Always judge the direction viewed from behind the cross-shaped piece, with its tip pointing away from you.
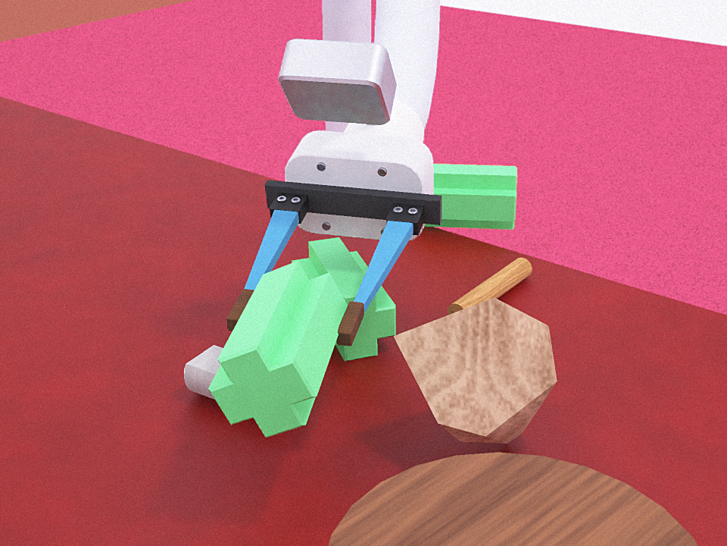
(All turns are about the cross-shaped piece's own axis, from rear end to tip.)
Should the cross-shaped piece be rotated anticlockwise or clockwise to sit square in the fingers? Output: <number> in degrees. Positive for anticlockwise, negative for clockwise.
26

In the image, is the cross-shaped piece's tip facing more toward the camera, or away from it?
Toward
